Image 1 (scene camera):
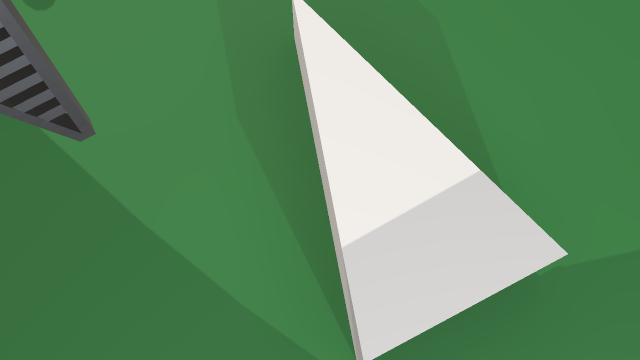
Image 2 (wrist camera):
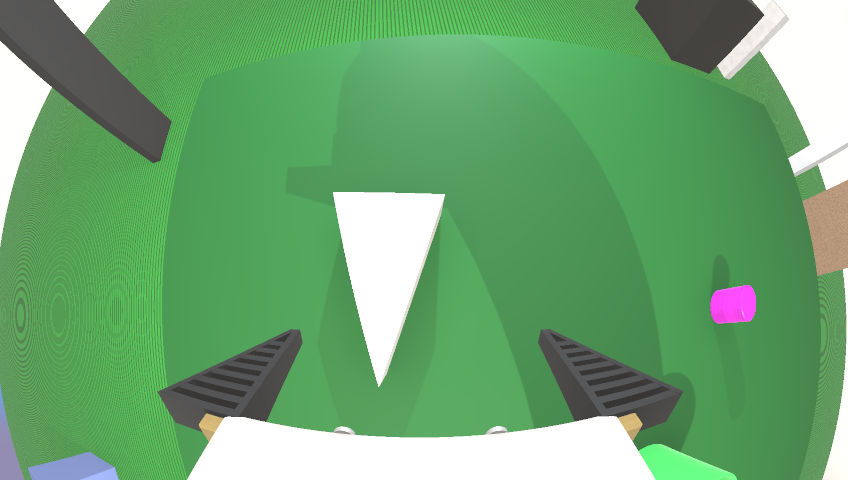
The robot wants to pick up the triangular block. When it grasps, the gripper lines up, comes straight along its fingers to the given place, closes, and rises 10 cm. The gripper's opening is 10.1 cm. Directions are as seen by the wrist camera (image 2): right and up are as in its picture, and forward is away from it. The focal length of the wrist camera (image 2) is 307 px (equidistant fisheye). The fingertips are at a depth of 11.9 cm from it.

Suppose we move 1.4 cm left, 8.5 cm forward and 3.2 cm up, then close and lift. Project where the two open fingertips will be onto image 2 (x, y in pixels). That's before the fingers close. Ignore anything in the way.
[328, 253] and [476, 253]

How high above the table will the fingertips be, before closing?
3.2 cm

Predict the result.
It's held firmly, and lifts cleanly.

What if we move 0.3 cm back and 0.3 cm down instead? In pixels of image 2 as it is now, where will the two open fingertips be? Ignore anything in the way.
[299, 345] and [541, 345]

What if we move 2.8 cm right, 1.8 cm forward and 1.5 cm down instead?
[372, 358] and [573, 349]

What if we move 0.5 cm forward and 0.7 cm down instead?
[306, 348] and [534, 348]

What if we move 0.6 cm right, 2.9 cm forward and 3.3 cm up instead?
[331, 255] and [532, 255]
